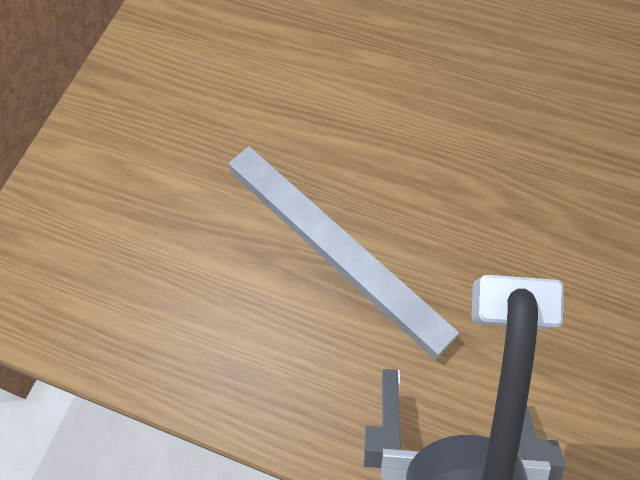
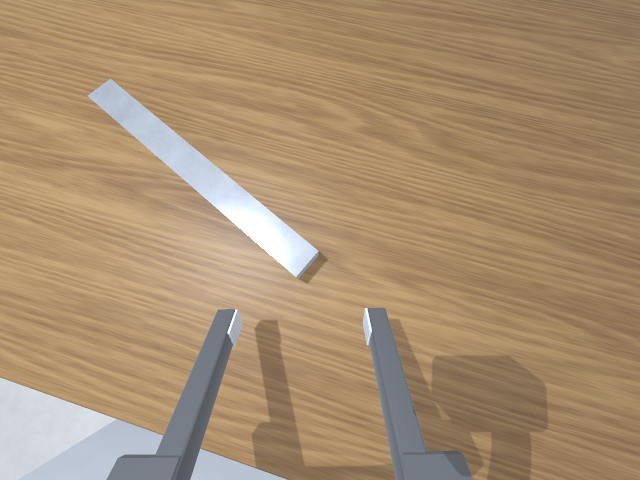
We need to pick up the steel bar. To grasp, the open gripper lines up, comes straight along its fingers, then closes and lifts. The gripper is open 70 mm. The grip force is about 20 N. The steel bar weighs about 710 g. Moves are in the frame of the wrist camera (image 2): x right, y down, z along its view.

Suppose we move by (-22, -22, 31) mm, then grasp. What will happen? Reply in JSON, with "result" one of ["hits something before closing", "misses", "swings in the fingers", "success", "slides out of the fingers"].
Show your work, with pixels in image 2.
Open fingertips: (225, 269) and (324, 268)
Their height above the table: 9 mm
Way in: clear.
The fingers overlap it by 9 mm from their tips.
They meet a corner or a slope.
That's too steep for friction to hold.
Answer: {"result": "slides out of the fingers"}

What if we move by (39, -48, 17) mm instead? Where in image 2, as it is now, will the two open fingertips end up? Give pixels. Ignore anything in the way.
(310, 232) and (419, 232)

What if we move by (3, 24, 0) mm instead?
(245, 357) and (368, 356)

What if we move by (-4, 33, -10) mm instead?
(224, 385) and (359, 384)
